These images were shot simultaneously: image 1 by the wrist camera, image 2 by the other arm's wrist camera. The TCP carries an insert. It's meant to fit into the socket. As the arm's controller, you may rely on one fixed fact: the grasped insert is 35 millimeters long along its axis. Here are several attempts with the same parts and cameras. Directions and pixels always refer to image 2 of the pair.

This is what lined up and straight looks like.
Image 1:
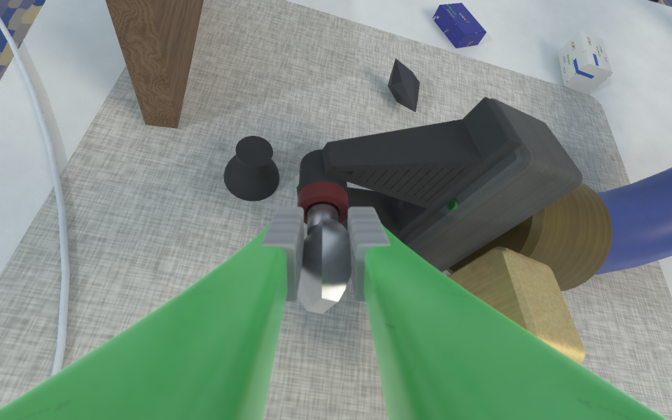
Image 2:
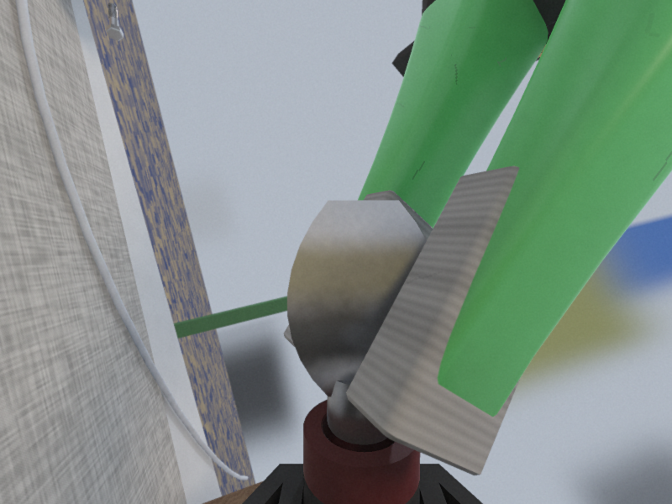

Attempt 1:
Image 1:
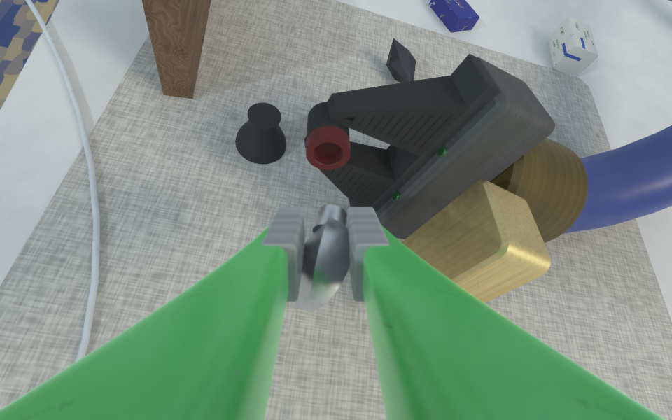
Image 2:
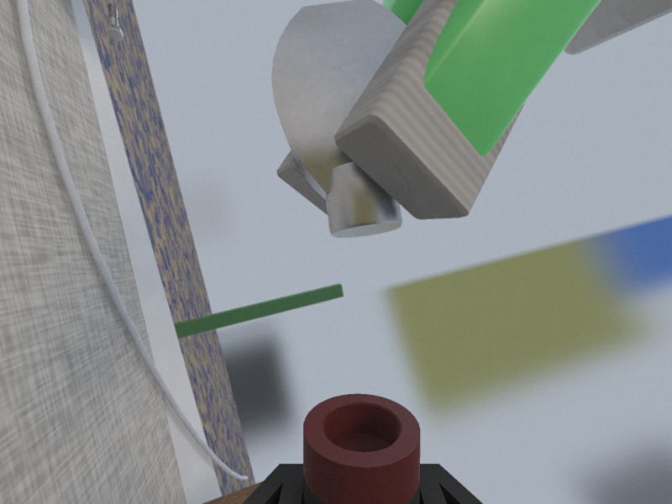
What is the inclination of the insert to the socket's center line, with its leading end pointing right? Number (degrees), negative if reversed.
8

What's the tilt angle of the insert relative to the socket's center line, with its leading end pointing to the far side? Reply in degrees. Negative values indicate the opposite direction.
-9
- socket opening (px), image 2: [361, 423]
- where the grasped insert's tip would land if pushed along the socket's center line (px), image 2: [365, 429]
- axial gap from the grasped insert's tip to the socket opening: 30.5 mm

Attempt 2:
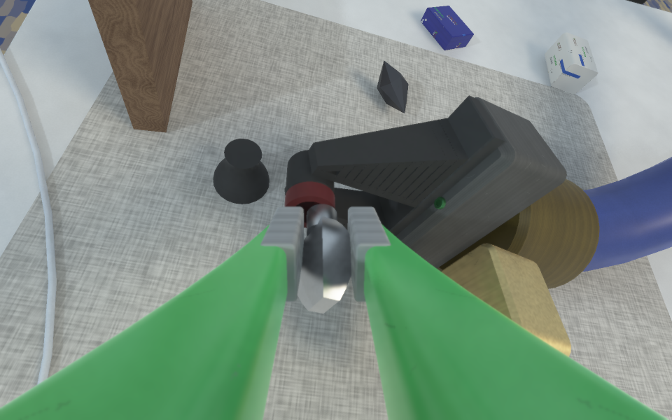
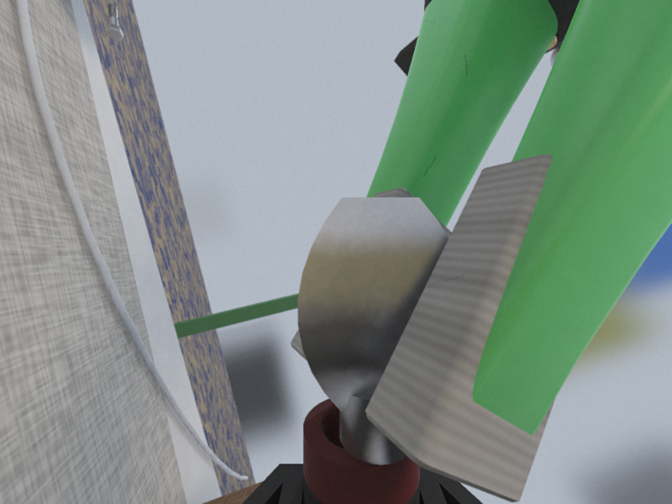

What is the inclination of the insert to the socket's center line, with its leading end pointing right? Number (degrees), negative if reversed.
0

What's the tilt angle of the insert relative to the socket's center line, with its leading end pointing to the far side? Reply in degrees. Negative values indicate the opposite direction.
0
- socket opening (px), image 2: [361, 423]
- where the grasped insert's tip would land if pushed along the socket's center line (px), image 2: [376, 439]
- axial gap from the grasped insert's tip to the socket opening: 0.1 mm
